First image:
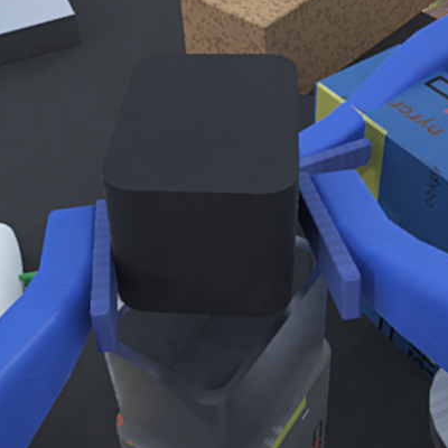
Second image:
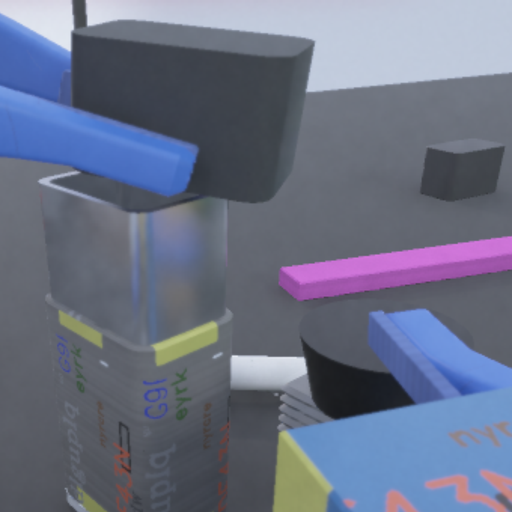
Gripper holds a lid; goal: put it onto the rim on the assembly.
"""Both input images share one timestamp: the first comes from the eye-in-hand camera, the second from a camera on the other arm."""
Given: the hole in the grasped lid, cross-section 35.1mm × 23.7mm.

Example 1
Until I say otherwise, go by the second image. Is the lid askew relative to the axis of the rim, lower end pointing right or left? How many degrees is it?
5° left

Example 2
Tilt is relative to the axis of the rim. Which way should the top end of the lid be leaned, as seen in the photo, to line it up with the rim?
Left

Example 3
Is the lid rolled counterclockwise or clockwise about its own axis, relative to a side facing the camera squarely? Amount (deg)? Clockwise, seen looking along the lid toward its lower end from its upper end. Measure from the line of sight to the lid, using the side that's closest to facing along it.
17° clockwise

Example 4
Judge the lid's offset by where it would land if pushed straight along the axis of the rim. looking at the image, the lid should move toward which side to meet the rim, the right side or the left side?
the left side

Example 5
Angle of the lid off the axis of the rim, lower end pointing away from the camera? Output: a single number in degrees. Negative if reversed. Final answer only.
+4

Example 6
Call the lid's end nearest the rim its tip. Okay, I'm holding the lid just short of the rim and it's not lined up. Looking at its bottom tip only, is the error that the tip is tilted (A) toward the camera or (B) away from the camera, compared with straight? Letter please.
B

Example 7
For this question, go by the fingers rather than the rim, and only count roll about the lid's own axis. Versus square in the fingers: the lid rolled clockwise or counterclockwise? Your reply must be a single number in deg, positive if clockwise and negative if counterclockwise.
+11

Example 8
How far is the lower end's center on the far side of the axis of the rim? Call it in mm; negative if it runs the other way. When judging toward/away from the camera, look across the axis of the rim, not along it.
-2.2

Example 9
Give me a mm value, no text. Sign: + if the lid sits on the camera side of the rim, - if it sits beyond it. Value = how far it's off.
2.2

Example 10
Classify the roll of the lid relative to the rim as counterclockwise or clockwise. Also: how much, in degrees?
30° counterclockwise

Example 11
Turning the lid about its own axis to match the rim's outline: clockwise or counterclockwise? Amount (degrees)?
30° clockwise
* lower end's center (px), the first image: [211, 232]
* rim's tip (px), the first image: [217, 295]
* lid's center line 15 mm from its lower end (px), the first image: [208, 155]
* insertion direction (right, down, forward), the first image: [0.11, 0.71, 0.70]
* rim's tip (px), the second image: [129, 184]
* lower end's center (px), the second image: [183, 168]
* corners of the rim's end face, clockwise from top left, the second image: [32, 180], [123, 161], [237, 189], [138, 216]
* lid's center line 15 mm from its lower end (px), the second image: [191, 81]
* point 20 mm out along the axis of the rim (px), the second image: [124, 70]
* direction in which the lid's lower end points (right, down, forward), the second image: [-0.05, 0.84, 0.54]
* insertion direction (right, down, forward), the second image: [0.04, 0.88, 0.48]
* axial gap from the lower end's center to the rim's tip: 3.3 mm
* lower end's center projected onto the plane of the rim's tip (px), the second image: [183, 185]
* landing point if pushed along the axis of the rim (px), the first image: [212, 245]

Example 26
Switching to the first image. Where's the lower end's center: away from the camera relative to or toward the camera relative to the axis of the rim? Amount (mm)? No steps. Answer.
10.4 mm away

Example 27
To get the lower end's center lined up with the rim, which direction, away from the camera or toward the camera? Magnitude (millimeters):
10.4 mm toward
